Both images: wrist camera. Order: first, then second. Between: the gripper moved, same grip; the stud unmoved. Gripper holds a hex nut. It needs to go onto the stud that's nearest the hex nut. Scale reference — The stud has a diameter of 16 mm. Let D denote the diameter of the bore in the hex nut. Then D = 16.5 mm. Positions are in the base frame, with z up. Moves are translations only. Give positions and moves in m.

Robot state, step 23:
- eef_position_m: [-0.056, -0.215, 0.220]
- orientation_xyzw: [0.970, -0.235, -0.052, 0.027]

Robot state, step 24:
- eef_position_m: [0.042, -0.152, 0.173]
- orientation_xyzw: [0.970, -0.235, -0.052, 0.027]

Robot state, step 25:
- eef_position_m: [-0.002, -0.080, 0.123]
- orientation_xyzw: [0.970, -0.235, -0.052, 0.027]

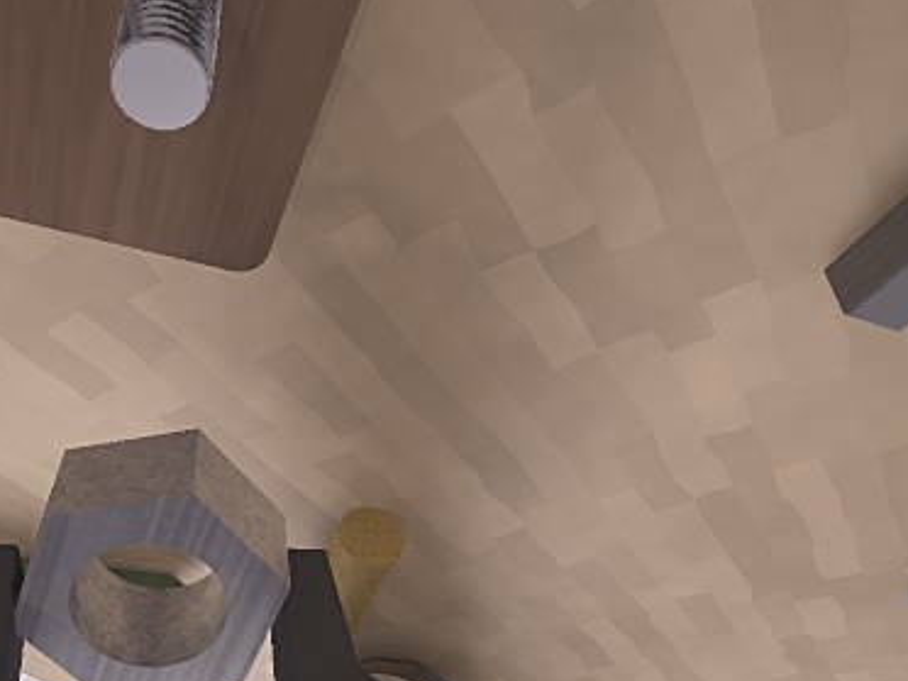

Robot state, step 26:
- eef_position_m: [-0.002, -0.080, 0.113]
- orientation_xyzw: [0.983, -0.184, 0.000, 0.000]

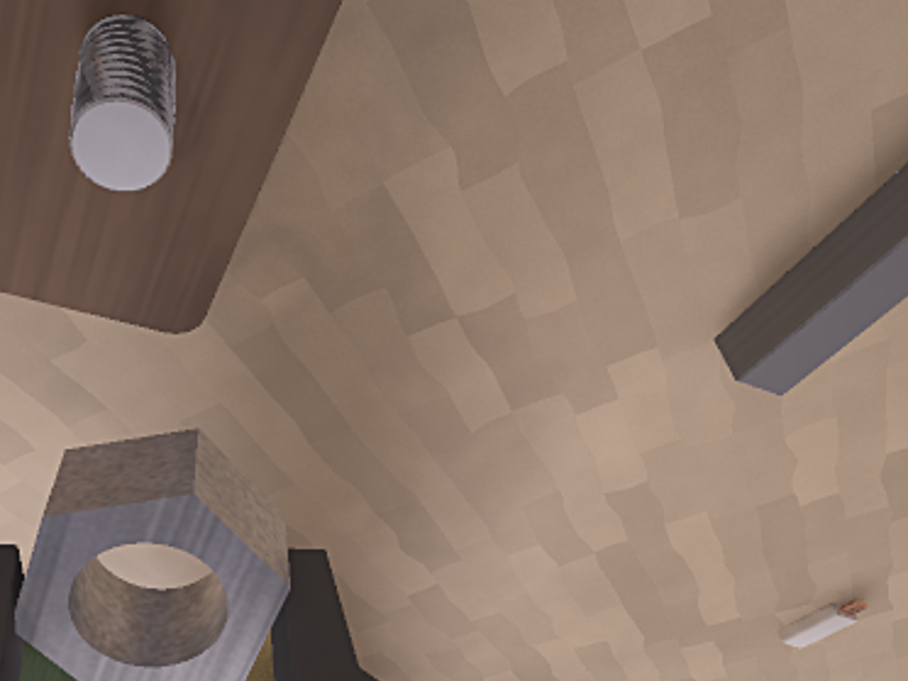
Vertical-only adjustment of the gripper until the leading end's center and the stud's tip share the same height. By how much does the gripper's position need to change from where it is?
[0.000, 0.000, -0.064]

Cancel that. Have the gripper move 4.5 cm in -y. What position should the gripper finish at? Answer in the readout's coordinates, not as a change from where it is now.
[-0.002, -0.125, 0.113]

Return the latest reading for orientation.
[0.983, -0.184, 0.000, 0.000]

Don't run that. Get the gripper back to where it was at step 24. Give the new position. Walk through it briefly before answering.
Now at [-0.002, -0.080, 0.113]
Move by [0.044, -0.072, 0.060]
x: -0.002 + 0.044 = 0.042
y: -0.080 - 0.072 = -0.152
z: 0.113 + 0.060 = 0.173
Final answer: [0.042, -0.152, 0.173]
